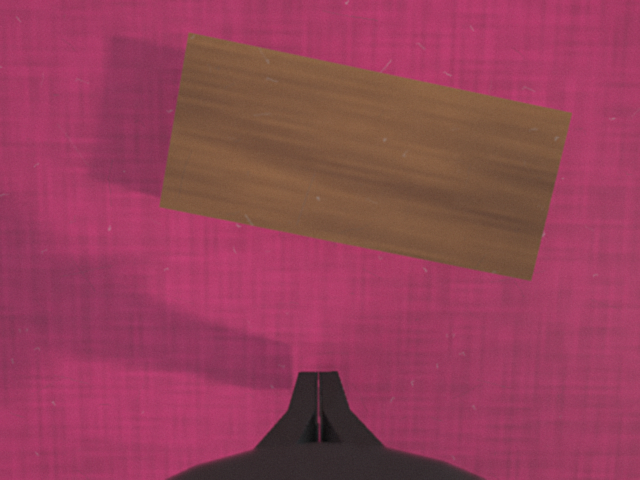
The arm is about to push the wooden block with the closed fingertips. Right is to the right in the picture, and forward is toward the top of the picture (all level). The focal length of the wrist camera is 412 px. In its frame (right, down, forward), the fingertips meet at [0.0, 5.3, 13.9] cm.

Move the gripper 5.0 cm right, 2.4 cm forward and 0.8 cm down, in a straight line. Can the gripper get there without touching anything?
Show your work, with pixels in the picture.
Path of the gripper's tip: [318, 396] to [460, 318]
Height above the table: 1.5 cm to 0.7 cm
Nothing is in the way.
Answer: Yes.

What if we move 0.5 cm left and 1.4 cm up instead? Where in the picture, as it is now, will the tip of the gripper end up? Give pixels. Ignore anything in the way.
[301, 418]
